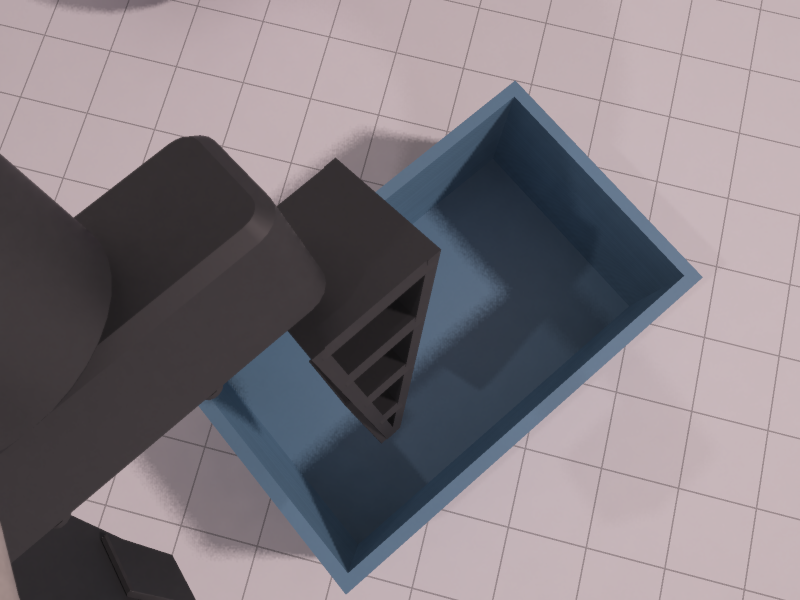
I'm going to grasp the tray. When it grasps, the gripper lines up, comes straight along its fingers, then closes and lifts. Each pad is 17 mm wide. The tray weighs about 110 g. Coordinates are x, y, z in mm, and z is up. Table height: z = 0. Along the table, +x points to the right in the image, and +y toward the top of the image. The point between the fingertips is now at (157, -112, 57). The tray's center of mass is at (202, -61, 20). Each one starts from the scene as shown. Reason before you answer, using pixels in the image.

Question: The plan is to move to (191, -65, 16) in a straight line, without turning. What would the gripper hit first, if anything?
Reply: Path of the gripper's tip: (277, 499) to (399, 348)
Height above the table: 57 mm to 16 mm
After 39 mm, a finger hits the tray at (283, 497).
Answer: The tray

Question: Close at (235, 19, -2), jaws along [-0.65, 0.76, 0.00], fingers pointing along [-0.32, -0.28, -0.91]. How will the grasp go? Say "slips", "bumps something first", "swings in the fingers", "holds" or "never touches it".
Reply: Open fingertips: (457, 90) and (564, 203)
Their height above the table: -2 mm
Way in: a finger hits the table at (467, 63).
Answer: bumps something first

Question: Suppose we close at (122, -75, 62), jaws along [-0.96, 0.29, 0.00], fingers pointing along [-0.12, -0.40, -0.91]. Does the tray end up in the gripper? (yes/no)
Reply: Open fingertips: (52, 330) and (264, 396)
Their height above the table: 62 mm
Way in: clear.
Between the pads: nothing. They close 5 mm short of it.
Answer: no

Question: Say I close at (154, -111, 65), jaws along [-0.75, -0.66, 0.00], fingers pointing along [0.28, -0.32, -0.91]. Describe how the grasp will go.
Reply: Open fingertips: (166, 578) and (352, 415)
Their height above the table: 65 mm
Way in: clear.
Between the pads: nothing. They close 9 mm short of it.
Answer: The fingers miss it, and close on air.
